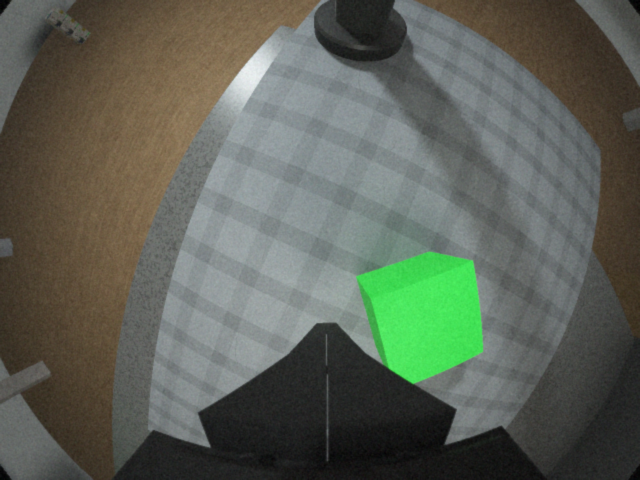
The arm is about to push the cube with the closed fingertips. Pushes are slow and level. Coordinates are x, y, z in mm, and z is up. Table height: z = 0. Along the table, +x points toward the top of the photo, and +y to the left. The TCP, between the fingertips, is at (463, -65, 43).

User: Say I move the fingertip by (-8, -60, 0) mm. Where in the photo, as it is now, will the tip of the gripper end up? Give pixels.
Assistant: (416, 334)

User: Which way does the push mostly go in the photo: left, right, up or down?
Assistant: right

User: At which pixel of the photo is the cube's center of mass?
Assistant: (417, 313)

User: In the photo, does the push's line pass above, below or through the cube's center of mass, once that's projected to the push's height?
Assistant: Below it

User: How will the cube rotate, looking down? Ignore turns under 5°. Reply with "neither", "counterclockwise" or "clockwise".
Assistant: counterclockwise

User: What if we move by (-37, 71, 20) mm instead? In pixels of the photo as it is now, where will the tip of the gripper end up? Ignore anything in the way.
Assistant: (214, 382)

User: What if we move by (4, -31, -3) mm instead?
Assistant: (374, 317)

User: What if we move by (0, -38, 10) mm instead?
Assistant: (390, 330)

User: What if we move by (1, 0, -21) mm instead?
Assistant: (326, 313)
